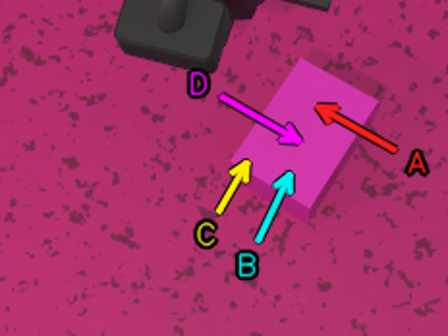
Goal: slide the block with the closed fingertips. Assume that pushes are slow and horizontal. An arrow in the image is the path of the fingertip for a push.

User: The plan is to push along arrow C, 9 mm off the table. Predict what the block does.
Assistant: It slides, and turns clockwise by about 10° (seen from above).
